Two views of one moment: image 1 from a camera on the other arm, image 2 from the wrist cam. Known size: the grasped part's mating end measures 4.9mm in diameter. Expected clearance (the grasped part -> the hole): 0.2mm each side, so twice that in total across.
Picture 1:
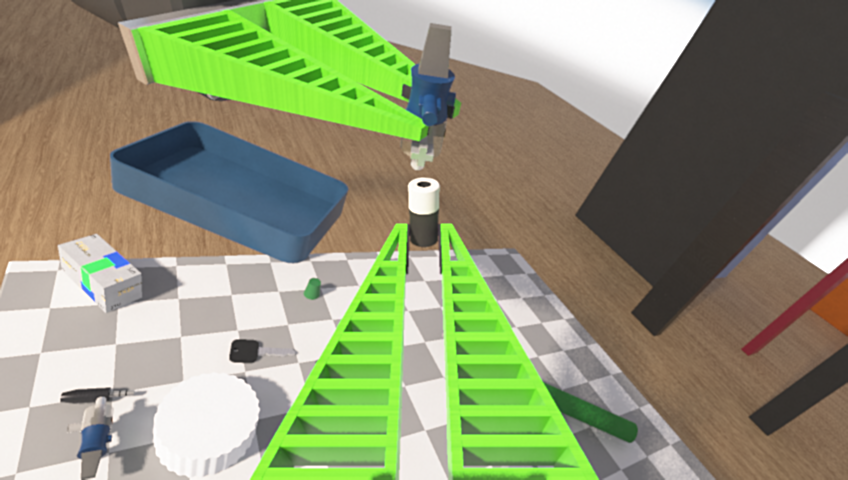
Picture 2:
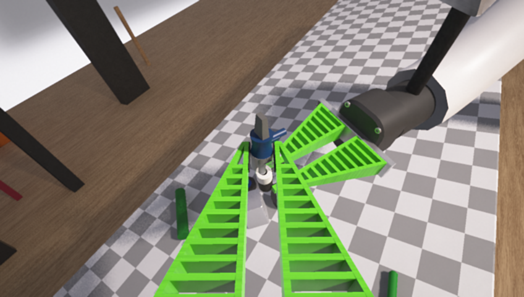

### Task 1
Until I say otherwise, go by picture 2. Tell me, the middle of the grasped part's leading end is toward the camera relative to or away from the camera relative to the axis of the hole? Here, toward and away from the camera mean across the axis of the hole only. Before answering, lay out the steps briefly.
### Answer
Picture 2: tip at (261, 172), hole at (263, 171)
Picture 1: tip at (417, 166), hole at (424, 184)
Let g be the gap along the axis, d the offset away from picture 2's camera, and s the offset to the right in picture 2
s ≈ -1.1 mm
In picture 2 it looks -0.4 mm out along the axis: 0.44 g + 0.9 d + 0.01 s = -0.4
In picture 1 it looks 6.2 mm out along the axis: 0.89 g - 0.19 d - 0.4 s = 6.2
Solving: g = 5.8 mm, d = -3.3 mm
Final answer: Toward
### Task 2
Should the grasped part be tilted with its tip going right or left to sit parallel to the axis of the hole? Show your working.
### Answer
Tip at (261, 172)
30 mm back along its center line: (261, 140)
If it were straight, that would be at (257, 149)
The difference has a component of 5.6 px right
At about 1.75 px/mm, that's 5.6 / 1.75 = 3.2 mm
Its back end leans asin(3.2 / 30) = 6° that way, so its tip points left
Final answer: Right
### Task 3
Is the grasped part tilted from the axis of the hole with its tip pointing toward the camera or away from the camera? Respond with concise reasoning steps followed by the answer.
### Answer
Tip at (261, 172)
30 mm back along its center line: (261, 140)
If it were straight, that would be at (257, 149)
The difference has a component of 9.5 px away from the camera
At about 1.49 px/mm, that's 9.5 / 1.49 = 6.4 mm
Its back end leans asin(6.4 / 30) = 12° that way, so its tip points toward the camera
Final answer: Toward
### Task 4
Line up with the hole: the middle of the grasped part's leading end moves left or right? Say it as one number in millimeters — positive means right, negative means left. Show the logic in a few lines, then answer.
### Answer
Tip at (261, 172), hole at (263, 171)
Gap along the axis ≈ 5.7 mm
Pushed straight in, it lands at (262, 176)
Its miss has a component of 1.7 px left
Scale that way ≈ 1.47 px/mm
Offset = 1.7 / 1.47 = 1.2 mm
Final answer: +1.2
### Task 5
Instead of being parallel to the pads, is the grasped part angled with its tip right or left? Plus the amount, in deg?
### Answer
0°
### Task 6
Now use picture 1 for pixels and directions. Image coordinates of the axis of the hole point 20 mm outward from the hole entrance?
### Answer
(424, 130)
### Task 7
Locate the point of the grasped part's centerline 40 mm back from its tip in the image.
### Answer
(436, 54)
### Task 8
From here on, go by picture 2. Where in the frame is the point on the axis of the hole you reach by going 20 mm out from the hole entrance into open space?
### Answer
(261, 157)
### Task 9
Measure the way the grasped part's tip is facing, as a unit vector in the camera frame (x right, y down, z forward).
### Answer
[0.01, 0.69, 0.72]
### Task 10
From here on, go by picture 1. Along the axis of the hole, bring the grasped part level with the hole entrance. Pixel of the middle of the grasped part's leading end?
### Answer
(417, 181)
